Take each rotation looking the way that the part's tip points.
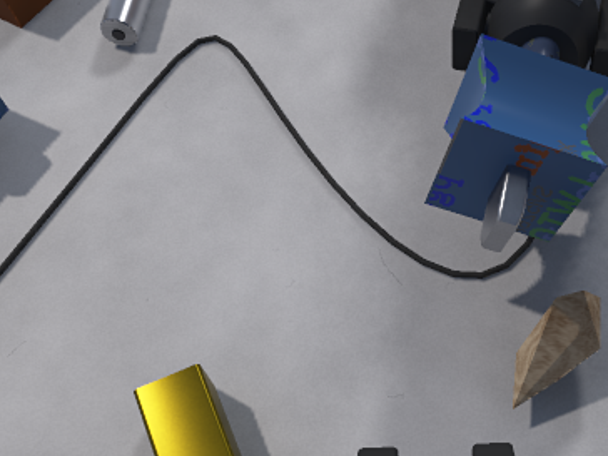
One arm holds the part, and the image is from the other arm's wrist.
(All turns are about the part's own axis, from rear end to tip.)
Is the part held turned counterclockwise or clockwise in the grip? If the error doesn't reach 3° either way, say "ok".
counterclockwise
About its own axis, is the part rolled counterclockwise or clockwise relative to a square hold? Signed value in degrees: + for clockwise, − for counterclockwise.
-14
